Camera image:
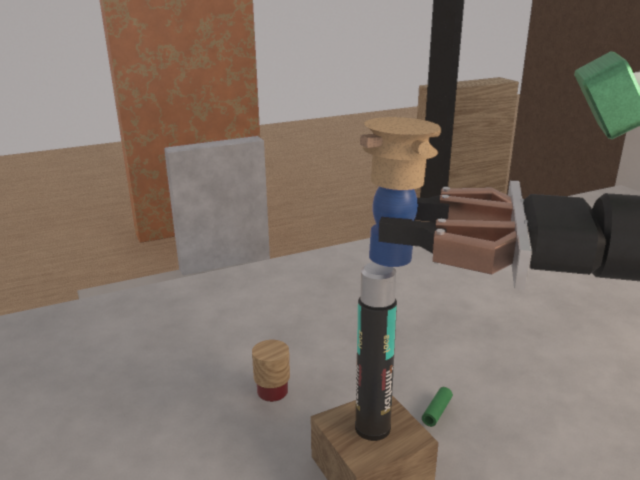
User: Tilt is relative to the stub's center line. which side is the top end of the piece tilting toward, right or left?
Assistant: right
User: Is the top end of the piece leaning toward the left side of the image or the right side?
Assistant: Right side
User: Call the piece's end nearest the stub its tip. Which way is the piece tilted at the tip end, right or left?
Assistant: Left
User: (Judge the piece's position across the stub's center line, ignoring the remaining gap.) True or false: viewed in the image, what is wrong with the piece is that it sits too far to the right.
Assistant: True
